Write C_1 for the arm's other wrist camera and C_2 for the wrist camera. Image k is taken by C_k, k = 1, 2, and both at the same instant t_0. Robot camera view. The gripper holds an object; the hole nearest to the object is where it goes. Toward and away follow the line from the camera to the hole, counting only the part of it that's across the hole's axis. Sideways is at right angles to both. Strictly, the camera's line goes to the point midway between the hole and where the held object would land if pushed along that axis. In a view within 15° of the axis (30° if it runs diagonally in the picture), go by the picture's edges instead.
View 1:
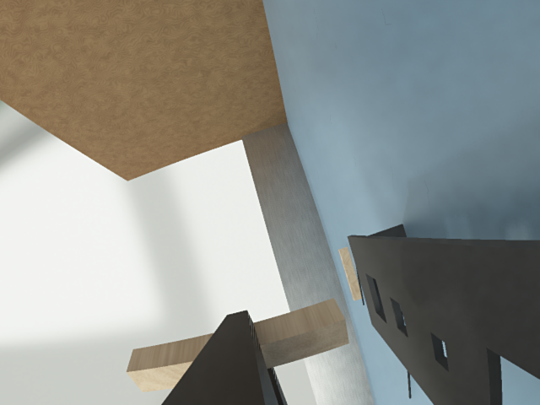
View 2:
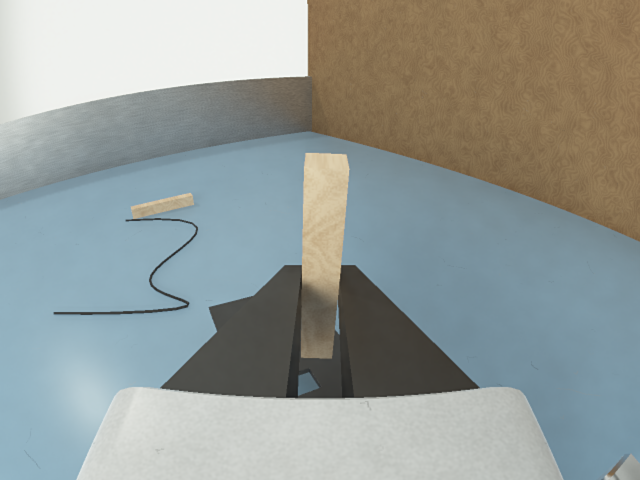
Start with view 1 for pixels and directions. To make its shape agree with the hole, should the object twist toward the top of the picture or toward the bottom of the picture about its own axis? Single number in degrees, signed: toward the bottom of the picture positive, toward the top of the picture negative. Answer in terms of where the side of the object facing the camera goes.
-27
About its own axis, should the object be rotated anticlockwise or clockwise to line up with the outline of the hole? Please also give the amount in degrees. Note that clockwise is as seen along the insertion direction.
Anticlockwise, 27 degrees
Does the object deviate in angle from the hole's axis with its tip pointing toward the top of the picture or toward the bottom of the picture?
Up
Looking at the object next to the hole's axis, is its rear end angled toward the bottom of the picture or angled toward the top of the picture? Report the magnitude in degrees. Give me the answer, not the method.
Down, 2 degrees
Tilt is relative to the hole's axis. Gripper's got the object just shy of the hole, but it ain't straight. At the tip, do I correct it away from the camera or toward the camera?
Toward
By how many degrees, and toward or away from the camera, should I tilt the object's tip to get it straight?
5 degrees, toward the camera.
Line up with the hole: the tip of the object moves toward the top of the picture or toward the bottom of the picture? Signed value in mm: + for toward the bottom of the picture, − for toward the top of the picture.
+6.2
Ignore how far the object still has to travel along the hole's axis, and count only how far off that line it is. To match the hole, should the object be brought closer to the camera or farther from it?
Farther
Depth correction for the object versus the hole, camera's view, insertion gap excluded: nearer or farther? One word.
farther
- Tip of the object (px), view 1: (341, 320)
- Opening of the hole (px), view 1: (398, 317)
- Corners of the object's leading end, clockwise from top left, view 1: (333, 297), (345, 319), (349, 343), (338, 321)
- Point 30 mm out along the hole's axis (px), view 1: (327, 341)
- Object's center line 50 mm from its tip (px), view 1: (216, 356)
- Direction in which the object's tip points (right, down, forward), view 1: [0.96, -0.29, 0.04]
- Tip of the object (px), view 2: (316, 346)
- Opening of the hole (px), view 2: (302, 381)
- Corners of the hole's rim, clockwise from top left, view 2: (283, 376), (308, 367), (321, 386), (294, 396)
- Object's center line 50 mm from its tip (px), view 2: (321, 255)
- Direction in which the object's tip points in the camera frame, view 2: [-0.04, 0.84, 0.53]
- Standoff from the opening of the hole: 22.5 mm
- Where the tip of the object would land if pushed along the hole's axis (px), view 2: (316, 379)
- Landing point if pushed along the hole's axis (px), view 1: (396, 301)
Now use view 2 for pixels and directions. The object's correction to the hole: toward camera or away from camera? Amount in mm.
Toward camera, 1.4 mm.
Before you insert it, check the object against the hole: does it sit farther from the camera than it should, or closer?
Farther
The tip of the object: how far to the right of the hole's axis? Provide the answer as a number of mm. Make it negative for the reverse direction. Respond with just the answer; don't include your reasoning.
+7.2
